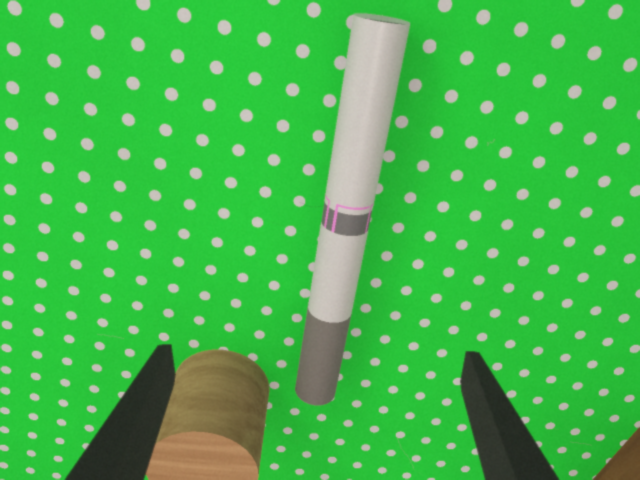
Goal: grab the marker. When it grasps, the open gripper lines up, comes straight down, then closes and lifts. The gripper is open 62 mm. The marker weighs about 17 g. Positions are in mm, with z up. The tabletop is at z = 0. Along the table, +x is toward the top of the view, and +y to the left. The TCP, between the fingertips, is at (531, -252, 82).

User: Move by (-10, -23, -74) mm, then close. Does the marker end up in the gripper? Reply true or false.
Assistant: true

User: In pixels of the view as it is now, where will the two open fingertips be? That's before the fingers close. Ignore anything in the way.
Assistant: (297, 237) and (479, 241)

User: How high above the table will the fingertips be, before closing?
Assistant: 8 mm

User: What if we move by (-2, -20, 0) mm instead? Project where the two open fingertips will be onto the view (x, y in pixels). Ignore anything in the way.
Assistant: (268, 367) and (555, 374)
